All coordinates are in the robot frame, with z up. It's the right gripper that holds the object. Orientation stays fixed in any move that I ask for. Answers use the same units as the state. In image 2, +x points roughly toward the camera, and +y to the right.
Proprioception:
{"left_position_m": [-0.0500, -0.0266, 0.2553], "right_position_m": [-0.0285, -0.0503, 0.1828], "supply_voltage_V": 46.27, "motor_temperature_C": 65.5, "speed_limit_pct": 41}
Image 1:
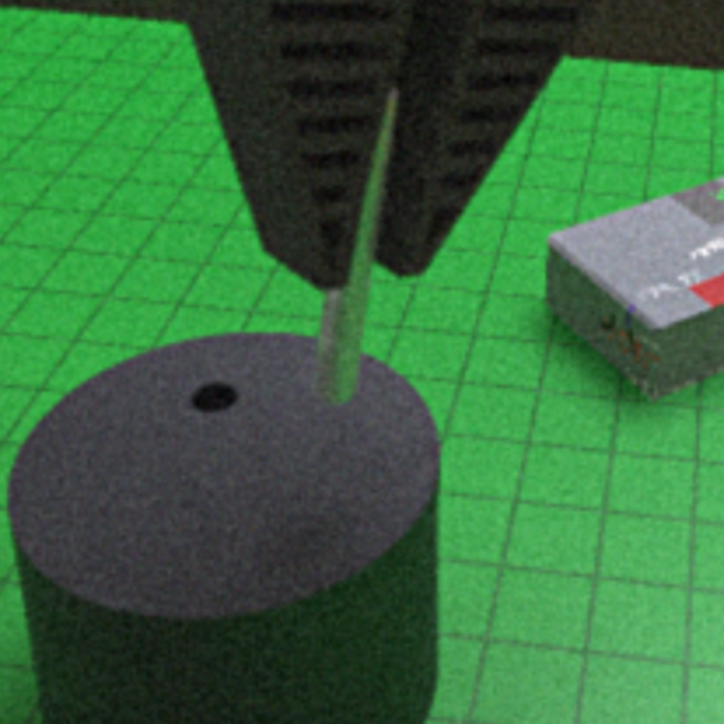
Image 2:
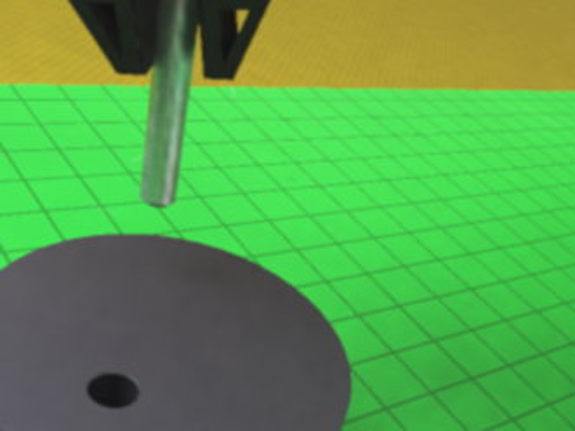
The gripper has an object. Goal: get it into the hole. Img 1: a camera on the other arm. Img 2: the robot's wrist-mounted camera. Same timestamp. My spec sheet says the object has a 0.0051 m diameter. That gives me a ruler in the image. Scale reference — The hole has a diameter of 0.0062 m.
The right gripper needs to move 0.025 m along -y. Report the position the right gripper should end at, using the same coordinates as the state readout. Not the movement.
[-0.0285, -0.0753, 0.1828]

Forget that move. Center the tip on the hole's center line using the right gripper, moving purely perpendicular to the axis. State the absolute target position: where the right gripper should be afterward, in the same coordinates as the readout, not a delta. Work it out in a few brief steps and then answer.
Now at [-0.0285, -0.0503, 0.1828]
Move by [0.0242, -0.0005, 0.0000]
x: -0.0285 + 0.0242 = -0.0043
y: -0.0503 - 0.0005 = -0.0508
z: 0.1828 + 0.0000 = 0.1828
Answer: [-0.0043, -0.0508, 0.1828]

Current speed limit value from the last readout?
41%
